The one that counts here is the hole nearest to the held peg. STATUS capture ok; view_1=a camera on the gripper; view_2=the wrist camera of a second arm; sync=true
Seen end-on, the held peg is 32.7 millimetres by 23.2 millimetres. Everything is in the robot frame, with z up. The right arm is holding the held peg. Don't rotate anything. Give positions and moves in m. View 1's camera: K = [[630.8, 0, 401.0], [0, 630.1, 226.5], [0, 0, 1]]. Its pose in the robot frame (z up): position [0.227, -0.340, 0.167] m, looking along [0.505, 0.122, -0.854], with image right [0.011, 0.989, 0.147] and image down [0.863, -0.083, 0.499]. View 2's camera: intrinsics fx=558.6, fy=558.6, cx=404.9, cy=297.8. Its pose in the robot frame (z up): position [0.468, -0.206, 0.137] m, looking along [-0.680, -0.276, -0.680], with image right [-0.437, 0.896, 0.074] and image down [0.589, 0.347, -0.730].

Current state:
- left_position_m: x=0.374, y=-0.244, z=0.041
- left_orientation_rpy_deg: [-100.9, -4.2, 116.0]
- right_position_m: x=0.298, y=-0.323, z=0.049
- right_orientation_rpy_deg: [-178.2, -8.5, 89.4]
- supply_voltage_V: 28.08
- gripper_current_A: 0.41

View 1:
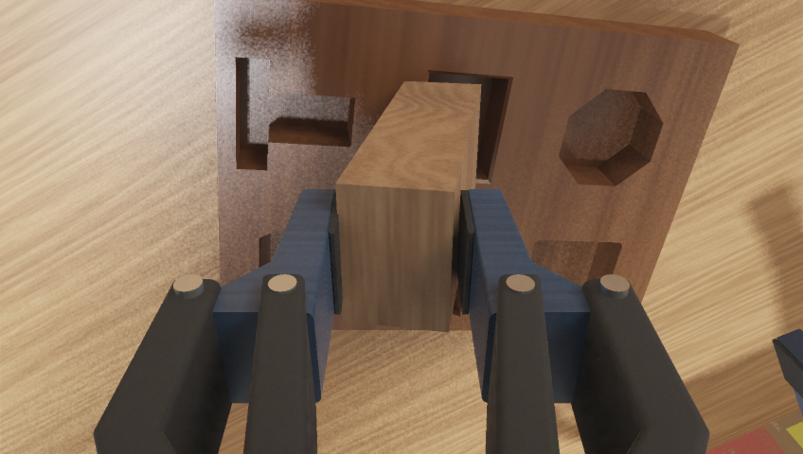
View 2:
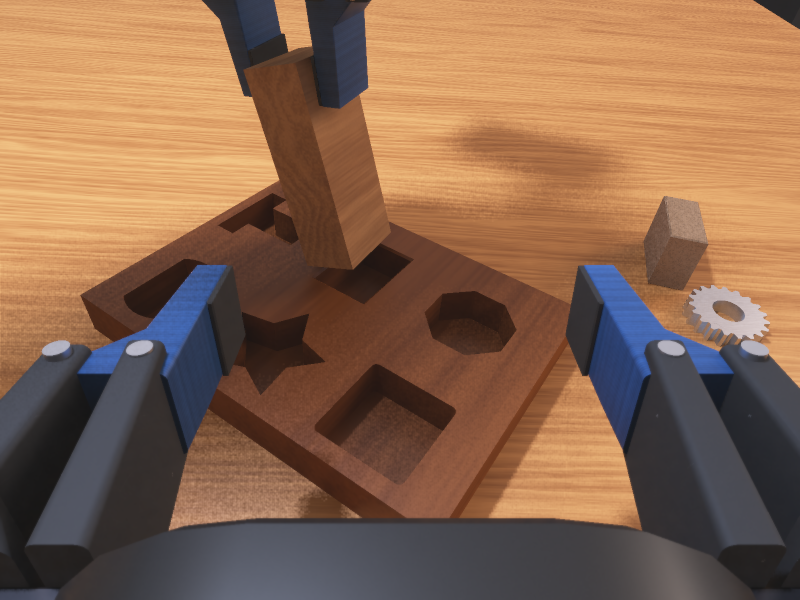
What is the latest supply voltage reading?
28.08 V
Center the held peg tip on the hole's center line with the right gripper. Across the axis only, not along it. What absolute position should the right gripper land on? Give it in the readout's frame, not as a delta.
x=0.300, y=-0.315, z=0.049
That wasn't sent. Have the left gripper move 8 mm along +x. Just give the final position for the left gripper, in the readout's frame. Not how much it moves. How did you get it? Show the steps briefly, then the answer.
Now at x=0.374, y=-0.244, z=0.041
Move by x=0.008, y=0.000, z=0.000
x: 0.374 + 0.008 = 0.382
y: -0.244 + 0.000 = -0.244
z: 0.041 + 0.000 = 0.041
Final answer: x=0.382, y=-0.244, z=0.041
